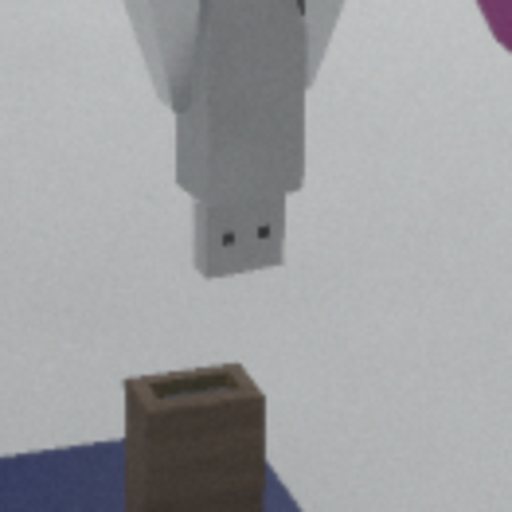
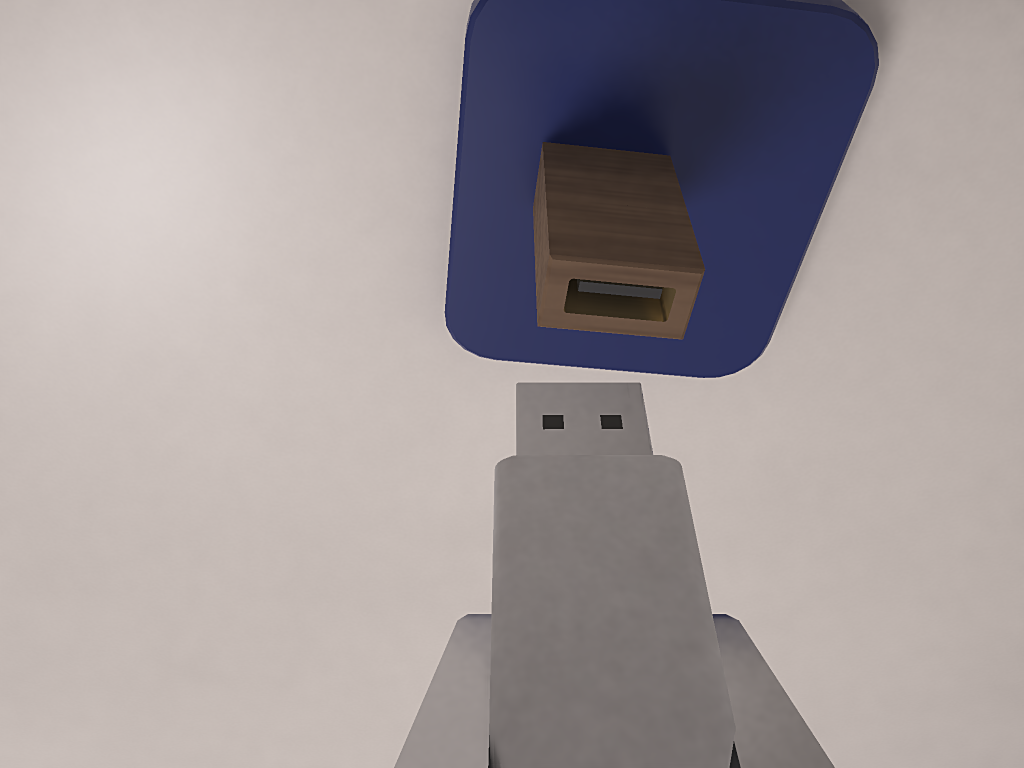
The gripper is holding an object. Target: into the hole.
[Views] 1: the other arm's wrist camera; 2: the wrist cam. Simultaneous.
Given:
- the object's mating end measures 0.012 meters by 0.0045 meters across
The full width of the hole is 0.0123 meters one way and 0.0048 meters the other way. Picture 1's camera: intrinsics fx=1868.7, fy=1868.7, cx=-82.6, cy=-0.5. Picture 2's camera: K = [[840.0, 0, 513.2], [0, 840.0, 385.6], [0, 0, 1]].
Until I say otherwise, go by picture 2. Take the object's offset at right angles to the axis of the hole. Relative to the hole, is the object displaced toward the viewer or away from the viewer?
Toward the viewer

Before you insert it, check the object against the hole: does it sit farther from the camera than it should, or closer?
Closer

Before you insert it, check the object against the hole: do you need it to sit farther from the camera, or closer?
Farther

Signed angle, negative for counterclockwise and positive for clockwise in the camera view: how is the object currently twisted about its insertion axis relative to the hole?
-7°

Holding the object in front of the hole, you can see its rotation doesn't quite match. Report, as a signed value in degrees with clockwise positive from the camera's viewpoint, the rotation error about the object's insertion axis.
-7 degrees

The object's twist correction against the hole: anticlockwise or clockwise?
The twist correction is clockwise.

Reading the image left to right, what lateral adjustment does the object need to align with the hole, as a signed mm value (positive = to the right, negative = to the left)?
+5.6 mm
